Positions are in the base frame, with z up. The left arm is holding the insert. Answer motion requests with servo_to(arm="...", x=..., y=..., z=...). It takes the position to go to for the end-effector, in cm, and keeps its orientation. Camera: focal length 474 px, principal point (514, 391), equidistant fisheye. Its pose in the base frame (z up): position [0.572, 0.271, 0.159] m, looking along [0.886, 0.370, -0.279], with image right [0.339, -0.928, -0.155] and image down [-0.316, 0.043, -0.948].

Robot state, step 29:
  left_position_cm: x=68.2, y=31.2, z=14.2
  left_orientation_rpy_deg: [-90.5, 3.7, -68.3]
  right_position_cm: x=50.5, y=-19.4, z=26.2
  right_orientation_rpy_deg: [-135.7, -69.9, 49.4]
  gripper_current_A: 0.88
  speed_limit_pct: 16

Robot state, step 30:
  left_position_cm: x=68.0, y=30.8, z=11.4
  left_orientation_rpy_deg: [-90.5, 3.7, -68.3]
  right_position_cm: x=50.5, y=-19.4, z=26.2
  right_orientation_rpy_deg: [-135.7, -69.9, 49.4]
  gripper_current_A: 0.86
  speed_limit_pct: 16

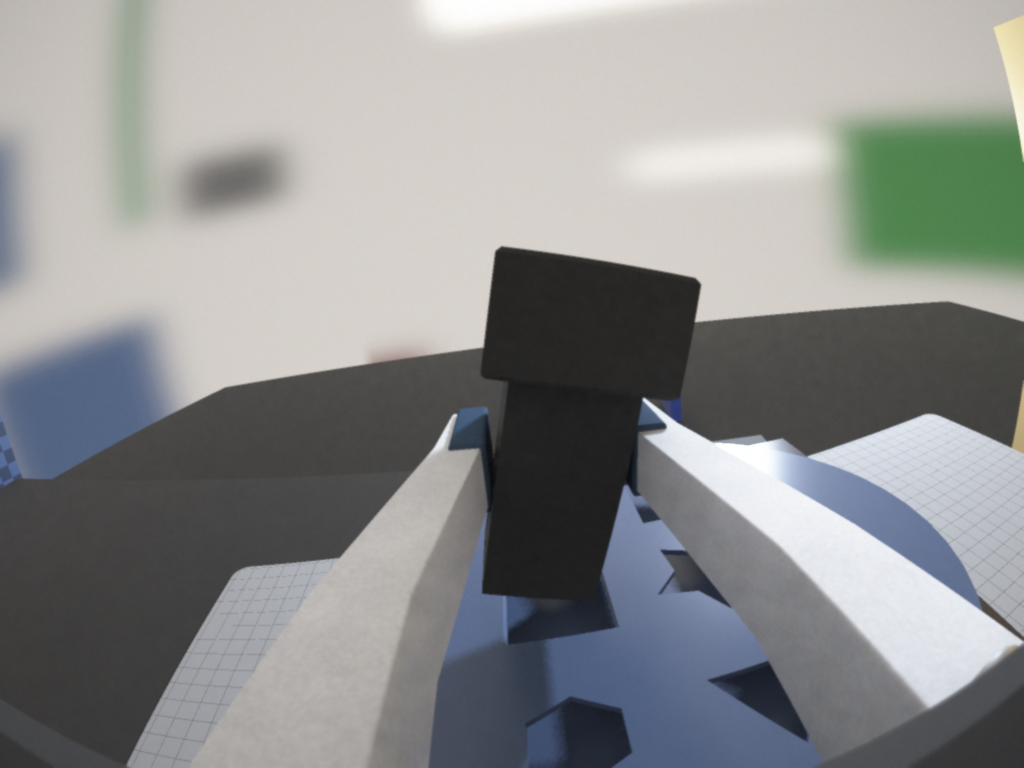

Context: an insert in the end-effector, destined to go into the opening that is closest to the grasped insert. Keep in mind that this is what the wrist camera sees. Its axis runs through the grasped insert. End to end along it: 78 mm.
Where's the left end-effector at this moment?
x=68.0, y=30.8, z=11.4

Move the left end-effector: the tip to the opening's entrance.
servo_to(arm="left", x=68.3, y=30.4, z=10.0)

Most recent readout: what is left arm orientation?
[-90.5, 3.7, -68.3]

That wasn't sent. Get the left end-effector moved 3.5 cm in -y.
servo_to(arm="left", x=68.0, y=27.3, z=11.4)
